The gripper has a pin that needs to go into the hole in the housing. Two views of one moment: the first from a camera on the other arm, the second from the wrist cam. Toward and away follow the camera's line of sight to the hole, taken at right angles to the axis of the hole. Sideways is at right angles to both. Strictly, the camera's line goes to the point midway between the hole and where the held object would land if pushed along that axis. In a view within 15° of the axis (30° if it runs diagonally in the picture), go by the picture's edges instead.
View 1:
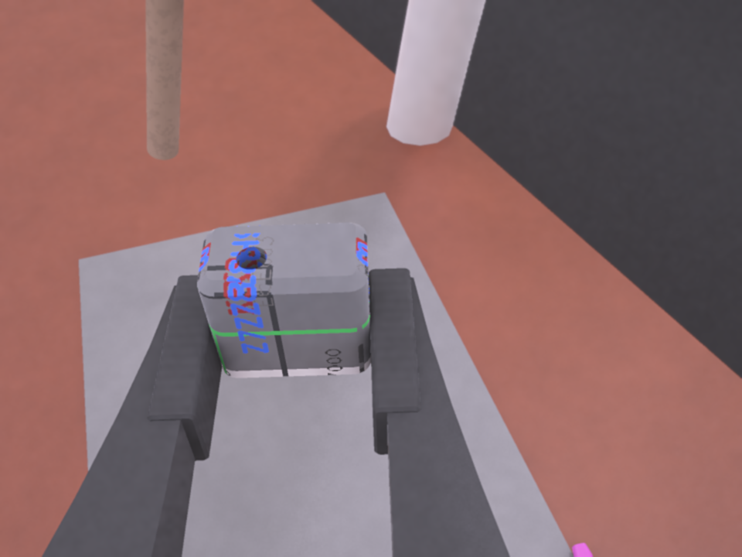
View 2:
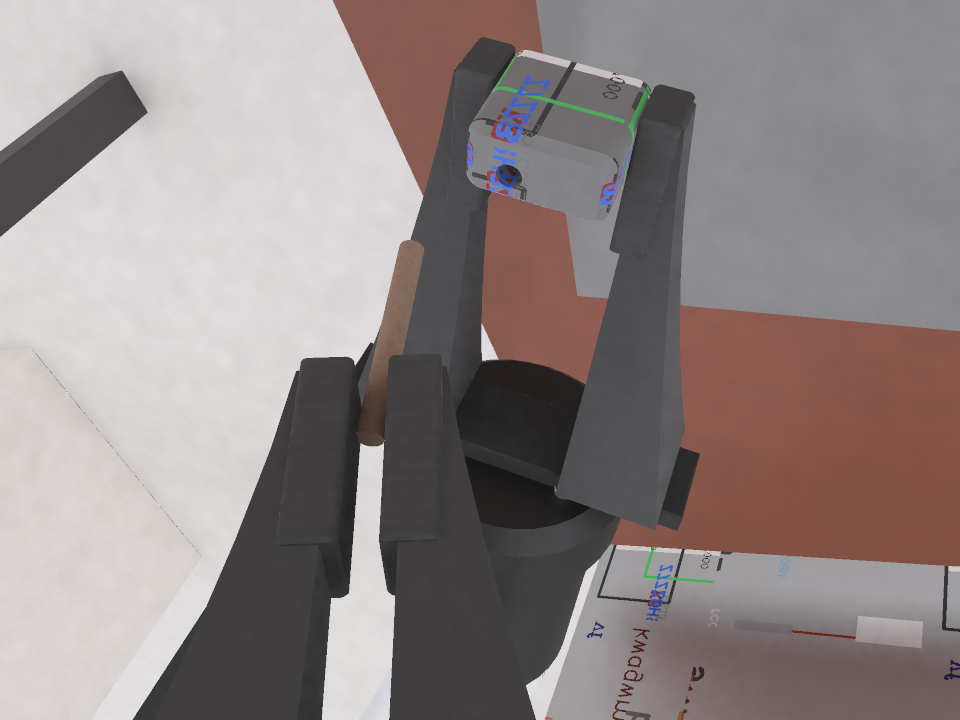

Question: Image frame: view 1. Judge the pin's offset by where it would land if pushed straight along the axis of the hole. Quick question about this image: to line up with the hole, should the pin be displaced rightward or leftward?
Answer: It should be displaced rightward.
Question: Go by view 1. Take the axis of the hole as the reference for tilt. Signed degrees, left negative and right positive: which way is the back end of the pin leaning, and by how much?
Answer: +12.8°
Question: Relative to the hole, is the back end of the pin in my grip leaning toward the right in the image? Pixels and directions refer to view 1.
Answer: Yes
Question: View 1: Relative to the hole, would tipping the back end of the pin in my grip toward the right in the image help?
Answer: No
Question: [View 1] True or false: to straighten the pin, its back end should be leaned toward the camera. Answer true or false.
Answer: false
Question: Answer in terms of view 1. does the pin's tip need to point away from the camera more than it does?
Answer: no
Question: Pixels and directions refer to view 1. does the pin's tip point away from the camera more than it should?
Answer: yes
